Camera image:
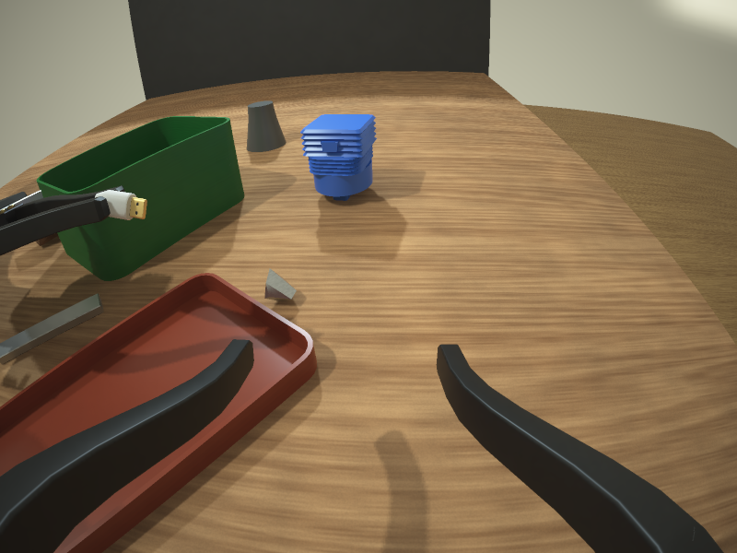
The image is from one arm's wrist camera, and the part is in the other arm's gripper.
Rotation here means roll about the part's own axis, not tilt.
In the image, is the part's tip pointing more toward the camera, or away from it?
Toward
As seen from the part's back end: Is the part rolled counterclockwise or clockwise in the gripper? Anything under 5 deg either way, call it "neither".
Counterclockwise
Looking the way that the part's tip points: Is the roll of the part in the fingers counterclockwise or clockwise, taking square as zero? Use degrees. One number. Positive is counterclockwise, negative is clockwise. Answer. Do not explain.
16
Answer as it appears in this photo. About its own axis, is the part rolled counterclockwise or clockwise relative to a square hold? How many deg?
Clockwise, 16 deg
